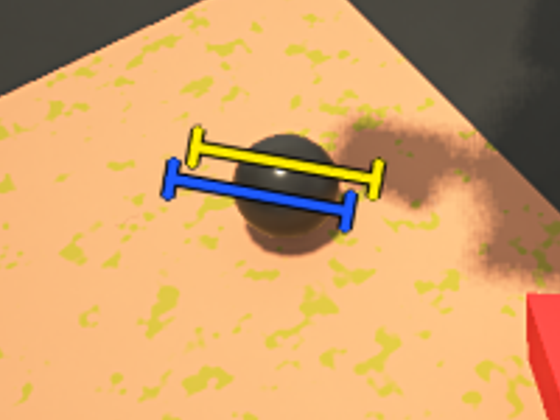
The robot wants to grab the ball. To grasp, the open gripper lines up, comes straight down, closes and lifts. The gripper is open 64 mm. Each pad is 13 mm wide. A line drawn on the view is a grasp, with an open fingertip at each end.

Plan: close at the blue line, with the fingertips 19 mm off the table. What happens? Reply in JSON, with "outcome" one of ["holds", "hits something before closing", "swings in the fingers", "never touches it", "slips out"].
{"outcome": "holds"}
